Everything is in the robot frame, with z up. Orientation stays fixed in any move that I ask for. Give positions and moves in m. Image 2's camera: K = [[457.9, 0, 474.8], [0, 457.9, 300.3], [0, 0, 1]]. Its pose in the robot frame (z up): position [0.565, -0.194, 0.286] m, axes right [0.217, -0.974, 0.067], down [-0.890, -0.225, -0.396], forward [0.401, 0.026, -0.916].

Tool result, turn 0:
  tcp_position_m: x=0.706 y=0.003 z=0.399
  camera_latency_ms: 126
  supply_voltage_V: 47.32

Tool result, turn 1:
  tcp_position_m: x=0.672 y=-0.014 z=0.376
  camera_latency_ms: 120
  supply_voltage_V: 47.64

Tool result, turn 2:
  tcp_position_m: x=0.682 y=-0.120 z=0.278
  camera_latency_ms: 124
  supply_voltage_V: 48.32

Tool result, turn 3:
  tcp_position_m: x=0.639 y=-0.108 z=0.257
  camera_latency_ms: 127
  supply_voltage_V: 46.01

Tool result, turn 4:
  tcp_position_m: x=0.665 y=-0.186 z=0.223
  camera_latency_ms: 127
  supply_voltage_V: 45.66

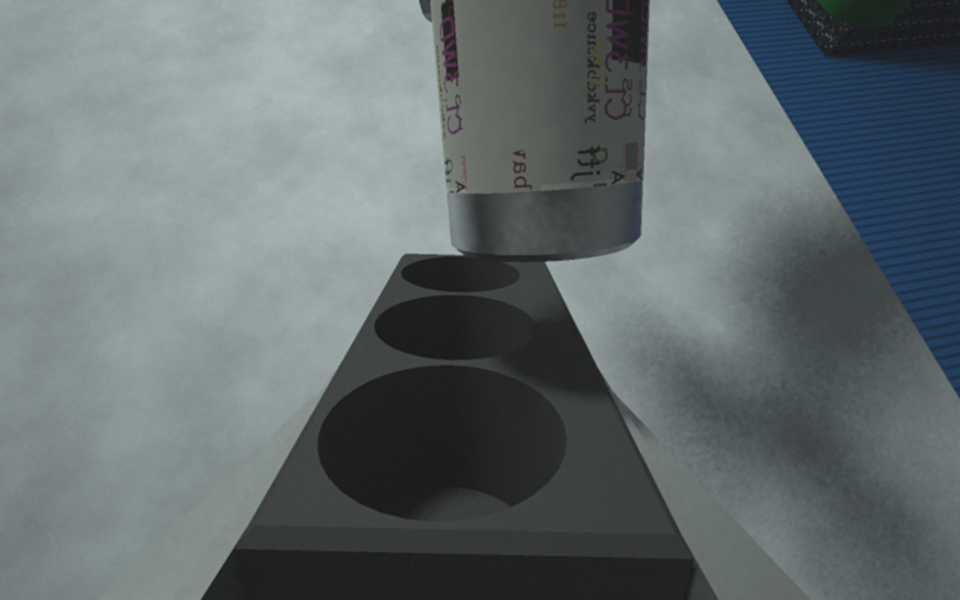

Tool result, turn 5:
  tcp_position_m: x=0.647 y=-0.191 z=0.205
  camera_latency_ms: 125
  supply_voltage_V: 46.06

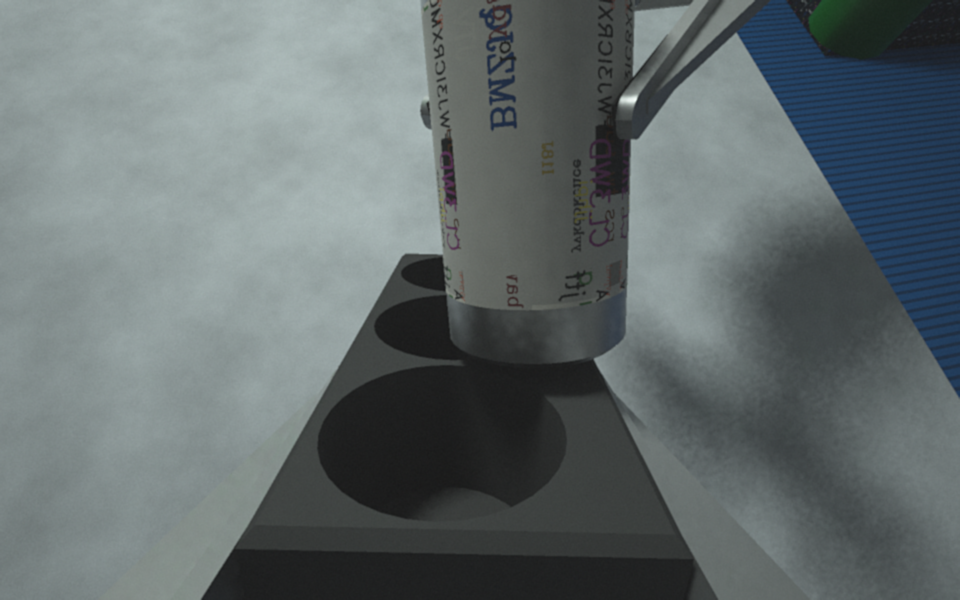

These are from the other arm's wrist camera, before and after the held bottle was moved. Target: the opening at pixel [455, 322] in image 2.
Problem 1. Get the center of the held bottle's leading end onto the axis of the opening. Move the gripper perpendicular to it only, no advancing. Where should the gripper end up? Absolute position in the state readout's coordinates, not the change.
x=0.656 y=-0.166 z=0.190

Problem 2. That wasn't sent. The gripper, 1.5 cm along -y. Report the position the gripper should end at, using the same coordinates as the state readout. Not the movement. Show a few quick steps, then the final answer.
Now at x=0.647 y=-0.191 z=0.205
Move by x=0.000 y=-0.015 z=0.000
x: 0.647 + 0.000 = 0.647
y: -0.191 - 0.015 = -0.206
z: 0.205 + 0.000 = 0.205
Answer: x=0.647 y=-0.206 z=0.205

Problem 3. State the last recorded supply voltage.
46.06 V

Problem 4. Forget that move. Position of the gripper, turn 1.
x=0.672 y=-0.014 z=0.376
